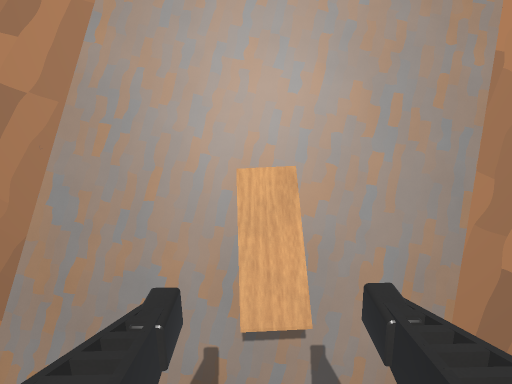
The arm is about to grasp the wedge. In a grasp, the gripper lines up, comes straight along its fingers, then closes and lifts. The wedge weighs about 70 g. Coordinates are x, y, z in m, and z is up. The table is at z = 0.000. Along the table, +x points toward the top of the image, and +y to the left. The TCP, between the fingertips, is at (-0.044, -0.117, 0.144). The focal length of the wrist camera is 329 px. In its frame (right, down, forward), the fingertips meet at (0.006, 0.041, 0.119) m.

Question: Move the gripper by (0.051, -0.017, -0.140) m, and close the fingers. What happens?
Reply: A finger hits the wedge on the way in.

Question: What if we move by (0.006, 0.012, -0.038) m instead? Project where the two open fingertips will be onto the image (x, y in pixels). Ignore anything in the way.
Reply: (175, 273) and (311, 270)

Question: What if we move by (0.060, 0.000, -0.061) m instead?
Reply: (209, 170) and (324, 167)

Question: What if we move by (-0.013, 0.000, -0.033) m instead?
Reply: (198, 319) and (340, 316)
